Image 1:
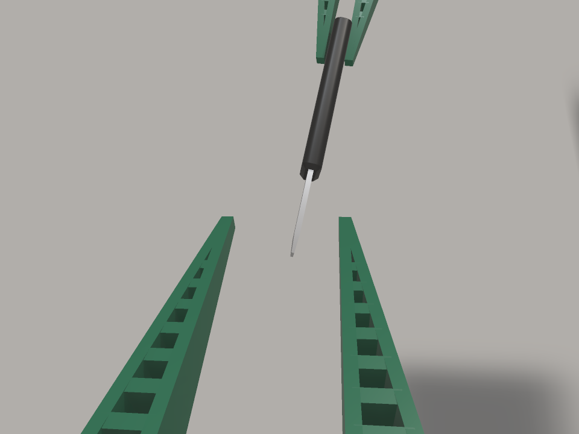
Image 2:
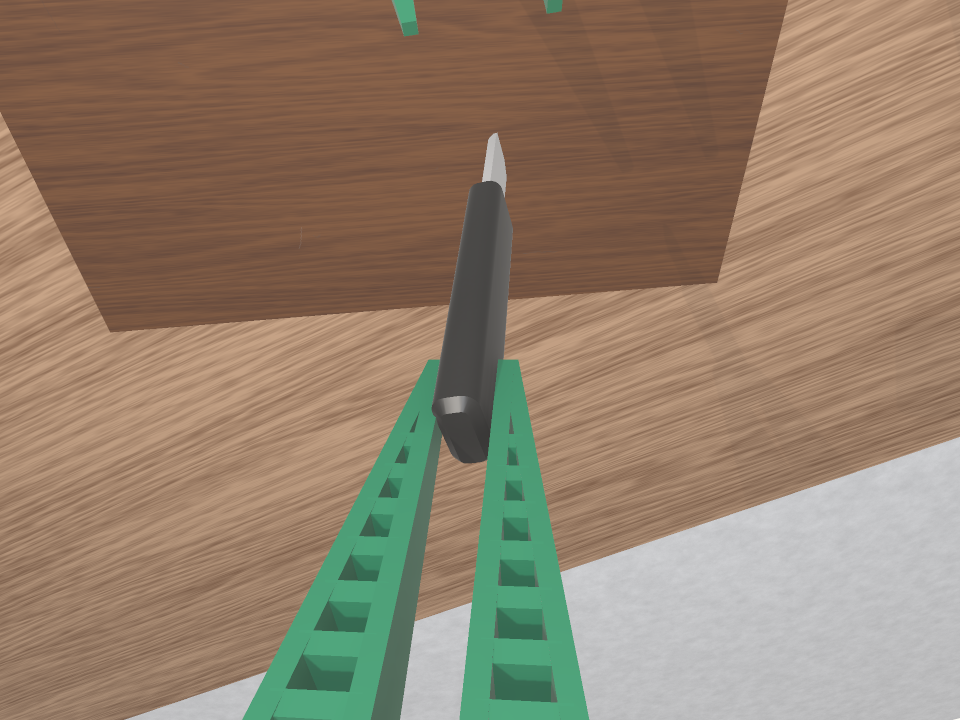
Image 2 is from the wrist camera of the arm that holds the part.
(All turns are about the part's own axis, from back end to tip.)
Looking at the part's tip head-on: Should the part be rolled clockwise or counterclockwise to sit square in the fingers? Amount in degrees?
Counterclockwise, 12 degrees
